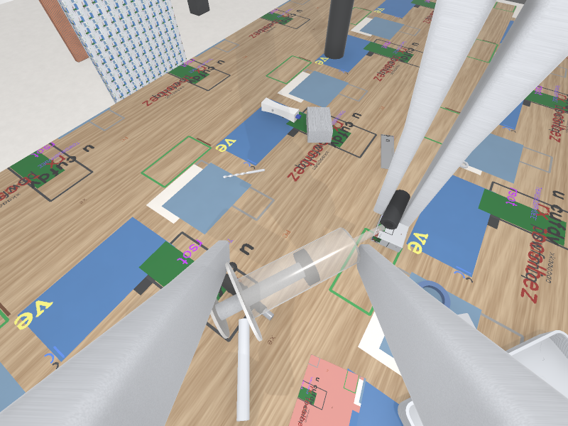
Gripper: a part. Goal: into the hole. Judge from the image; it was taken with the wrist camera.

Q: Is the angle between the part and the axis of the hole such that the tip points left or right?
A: Right
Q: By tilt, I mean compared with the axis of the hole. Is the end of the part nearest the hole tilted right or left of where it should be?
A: right
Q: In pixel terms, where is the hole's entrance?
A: [388, 224]
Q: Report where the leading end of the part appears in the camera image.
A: [383, 227]
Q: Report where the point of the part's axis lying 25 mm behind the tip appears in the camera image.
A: [347, 245]
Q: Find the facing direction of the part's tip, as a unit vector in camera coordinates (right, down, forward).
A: [0.89, -0.42, 0.17]
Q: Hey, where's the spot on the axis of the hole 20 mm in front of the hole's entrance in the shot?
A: [375, 252]
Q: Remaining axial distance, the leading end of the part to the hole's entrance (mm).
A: 2.4 mm
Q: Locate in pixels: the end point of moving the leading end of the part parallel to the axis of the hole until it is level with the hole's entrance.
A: [384, 223]
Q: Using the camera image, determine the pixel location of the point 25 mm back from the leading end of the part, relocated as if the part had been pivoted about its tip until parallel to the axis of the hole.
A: [367, 261]
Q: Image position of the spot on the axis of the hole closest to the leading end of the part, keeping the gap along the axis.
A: [386, 227]
